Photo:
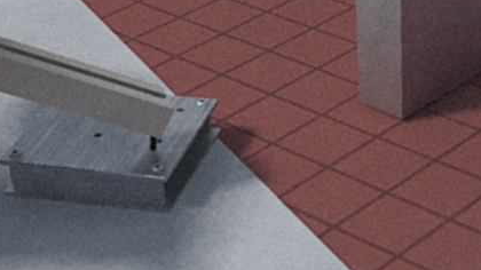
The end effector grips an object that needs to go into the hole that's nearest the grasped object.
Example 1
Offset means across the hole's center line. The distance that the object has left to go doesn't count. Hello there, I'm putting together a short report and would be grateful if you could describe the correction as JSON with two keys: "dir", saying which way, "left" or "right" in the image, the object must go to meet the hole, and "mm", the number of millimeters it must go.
{"dir": "right", "mm": 2.7}

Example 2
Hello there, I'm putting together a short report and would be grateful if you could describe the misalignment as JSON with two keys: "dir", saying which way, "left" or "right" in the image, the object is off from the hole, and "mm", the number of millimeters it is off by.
{"dir": "left", "mm": 2.7}

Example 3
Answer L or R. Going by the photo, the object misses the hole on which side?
L

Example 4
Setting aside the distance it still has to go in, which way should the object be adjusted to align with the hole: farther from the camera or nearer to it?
Farther

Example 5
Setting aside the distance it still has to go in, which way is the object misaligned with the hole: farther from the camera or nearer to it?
Nearer

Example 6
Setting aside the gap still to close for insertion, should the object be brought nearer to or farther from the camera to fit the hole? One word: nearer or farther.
farther
